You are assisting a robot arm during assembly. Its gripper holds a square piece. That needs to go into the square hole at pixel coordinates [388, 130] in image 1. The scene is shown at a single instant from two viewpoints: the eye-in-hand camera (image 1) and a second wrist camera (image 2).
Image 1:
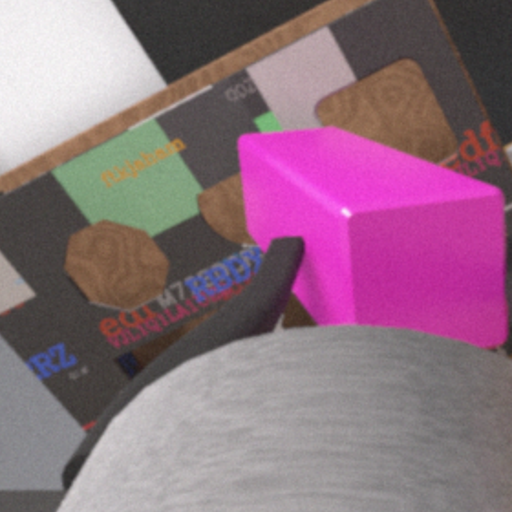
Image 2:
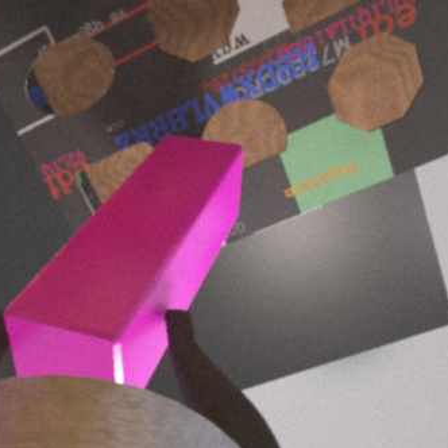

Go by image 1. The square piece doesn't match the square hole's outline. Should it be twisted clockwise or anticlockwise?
anticlockwise
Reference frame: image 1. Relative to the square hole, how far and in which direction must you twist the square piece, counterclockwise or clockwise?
Twist it 26° counterclockwise.
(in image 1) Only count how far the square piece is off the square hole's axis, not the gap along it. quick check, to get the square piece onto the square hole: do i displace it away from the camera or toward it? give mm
toward the camera, 17 mm
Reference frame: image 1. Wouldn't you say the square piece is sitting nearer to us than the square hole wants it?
No
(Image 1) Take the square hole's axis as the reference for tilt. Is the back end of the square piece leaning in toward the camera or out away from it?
toward
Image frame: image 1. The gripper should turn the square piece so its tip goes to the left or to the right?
So the tip goes to the right.
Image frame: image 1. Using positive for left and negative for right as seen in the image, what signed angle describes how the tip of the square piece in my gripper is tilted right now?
16°
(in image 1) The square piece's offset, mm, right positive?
-26 mm
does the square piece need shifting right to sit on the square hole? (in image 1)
yes
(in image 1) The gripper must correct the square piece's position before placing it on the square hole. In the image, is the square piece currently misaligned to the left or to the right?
To the left
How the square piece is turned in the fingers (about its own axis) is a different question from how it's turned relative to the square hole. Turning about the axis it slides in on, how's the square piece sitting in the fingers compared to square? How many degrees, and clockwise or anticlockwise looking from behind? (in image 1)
3 degrees anticlockwise
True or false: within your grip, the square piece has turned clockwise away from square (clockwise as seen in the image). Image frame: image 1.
False
